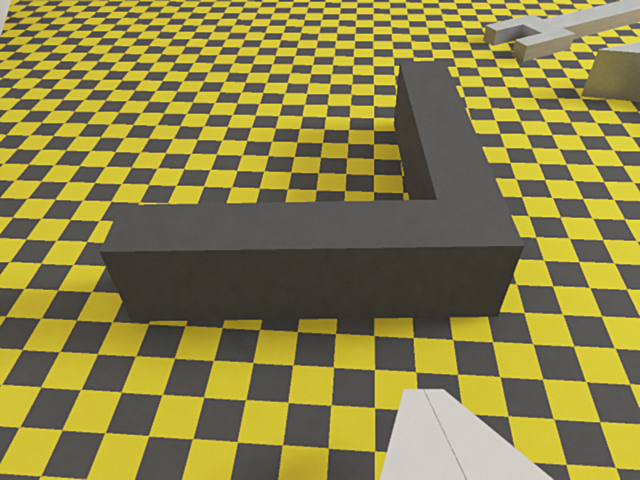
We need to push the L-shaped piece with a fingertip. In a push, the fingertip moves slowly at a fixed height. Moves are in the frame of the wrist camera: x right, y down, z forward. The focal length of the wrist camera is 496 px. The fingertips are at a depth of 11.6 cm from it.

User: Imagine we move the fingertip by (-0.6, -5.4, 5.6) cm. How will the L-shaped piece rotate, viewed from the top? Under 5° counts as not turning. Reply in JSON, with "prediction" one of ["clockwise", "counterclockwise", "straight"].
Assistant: {"prediction": "straight"}
